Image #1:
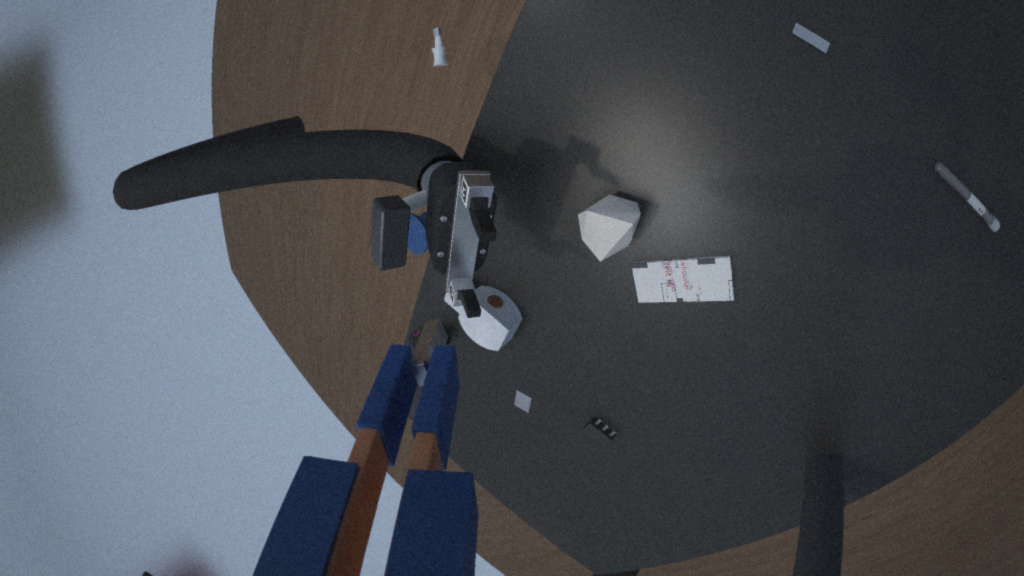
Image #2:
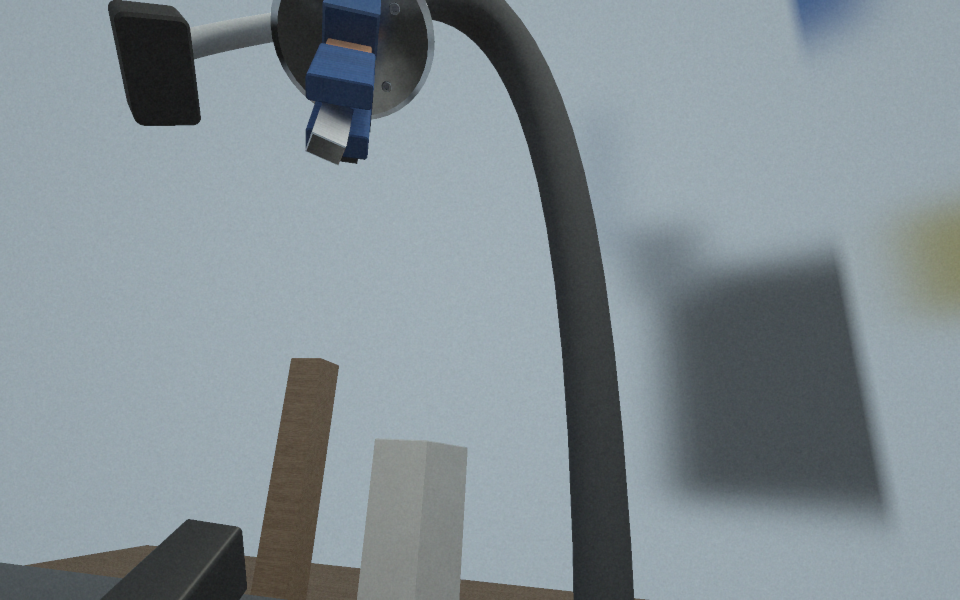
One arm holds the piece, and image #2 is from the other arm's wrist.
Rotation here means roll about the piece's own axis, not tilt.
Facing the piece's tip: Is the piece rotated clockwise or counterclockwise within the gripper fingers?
Clockwise

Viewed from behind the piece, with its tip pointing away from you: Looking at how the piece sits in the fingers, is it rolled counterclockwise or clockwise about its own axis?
Counterclockwise
